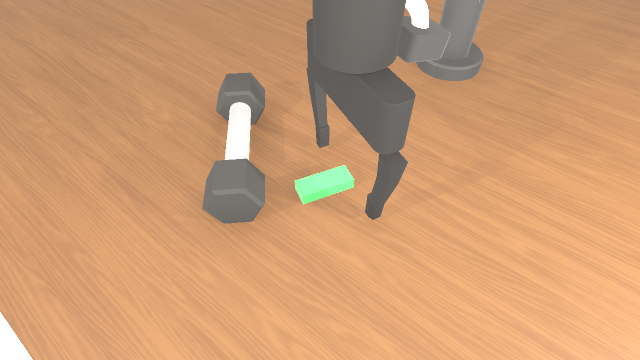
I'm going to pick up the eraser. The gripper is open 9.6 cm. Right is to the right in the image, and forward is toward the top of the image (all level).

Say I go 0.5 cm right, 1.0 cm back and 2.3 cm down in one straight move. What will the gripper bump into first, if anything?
The table
